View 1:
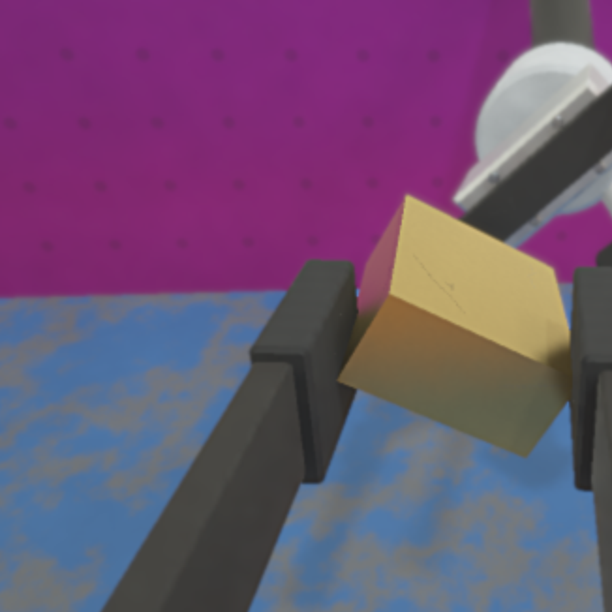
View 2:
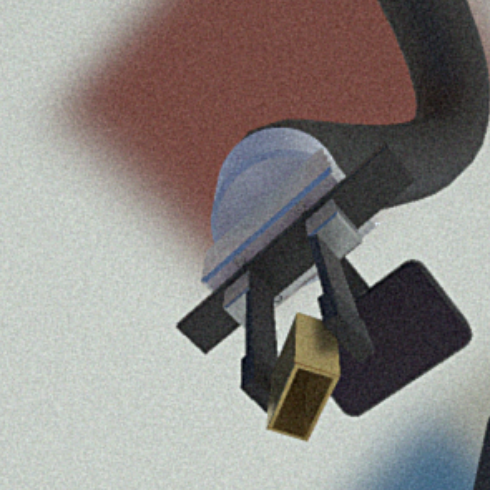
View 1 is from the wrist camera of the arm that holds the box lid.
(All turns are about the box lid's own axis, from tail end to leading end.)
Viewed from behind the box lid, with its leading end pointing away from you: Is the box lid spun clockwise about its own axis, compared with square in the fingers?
yes

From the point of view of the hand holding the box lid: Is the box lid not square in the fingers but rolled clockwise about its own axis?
yes

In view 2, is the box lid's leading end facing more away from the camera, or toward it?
toward
